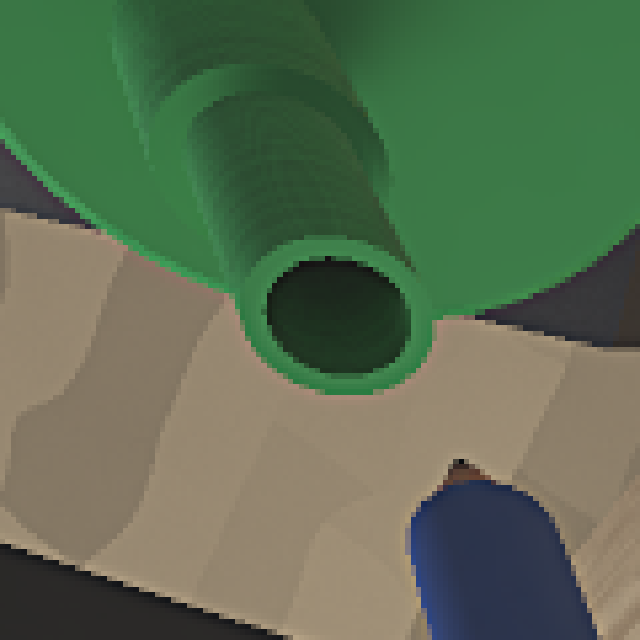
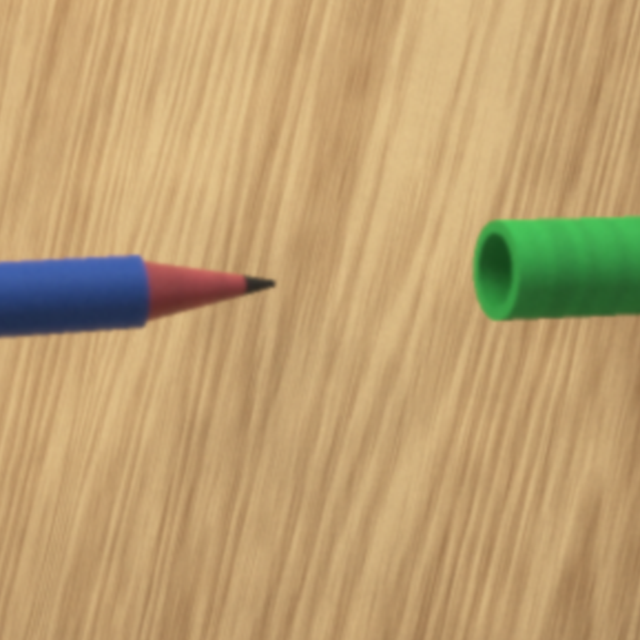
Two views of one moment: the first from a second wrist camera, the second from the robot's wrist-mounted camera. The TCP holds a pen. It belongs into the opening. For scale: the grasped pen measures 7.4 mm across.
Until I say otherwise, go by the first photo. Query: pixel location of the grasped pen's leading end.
(460, 464)
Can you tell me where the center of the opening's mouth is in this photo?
(339, 317)
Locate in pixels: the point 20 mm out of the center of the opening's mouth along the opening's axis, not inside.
(388, 428)
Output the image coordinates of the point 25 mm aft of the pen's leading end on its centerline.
(506, 610)
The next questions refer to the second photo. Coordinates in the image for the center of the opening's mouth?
(494, 270)
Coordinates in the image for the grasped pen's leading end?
(274, 283)
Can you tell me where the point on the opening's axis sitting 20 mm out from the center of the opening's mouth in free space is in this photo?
(311, 276)
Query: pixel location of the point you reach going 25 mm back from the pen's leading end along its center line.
(34, 298)
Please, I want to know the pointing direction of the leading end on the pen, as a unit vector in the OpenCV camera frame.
[0.96, -0.07, 0.27]
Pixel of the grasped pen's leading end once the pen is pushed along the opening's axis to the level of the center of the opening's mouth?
(480, 276)
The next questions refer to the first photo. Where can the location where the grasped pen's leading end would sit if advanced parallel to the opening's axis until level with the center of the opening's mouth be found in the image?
(399, 336)
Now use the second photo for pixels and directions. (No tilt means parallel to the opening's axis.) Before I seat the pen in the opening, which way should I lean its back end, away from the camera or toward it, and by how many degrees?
Away from the camera, by 5 degrees.
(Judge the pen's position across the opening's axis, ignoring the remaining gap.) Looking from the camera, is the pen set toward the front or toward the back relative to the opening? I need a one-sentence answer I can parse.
It is set toward the back.
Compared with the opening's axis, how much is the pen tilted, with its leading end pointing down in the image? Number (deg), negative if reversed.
-1
